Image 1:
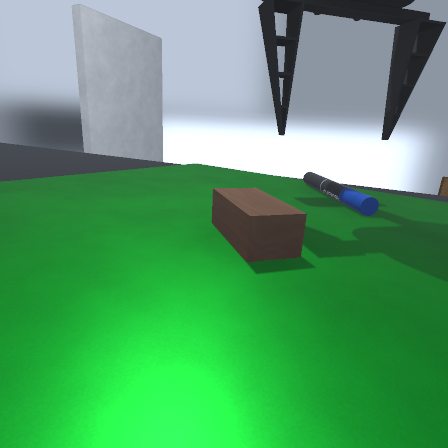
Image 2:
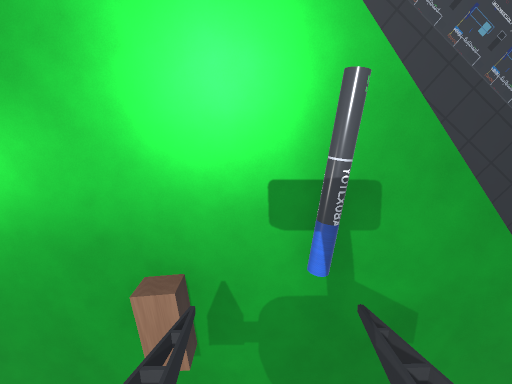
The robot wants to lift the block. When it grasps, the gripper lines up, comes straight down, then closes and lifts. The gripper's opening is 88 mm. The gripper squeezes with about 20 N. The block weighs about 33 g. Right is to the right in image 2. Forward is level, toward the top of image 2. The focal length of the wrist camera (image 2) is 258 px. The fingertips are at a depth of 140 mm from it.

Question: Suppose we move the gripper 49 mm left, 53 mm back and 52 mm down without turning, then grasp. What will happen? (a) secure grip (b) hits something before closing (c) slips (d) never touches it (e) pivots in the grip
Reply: b
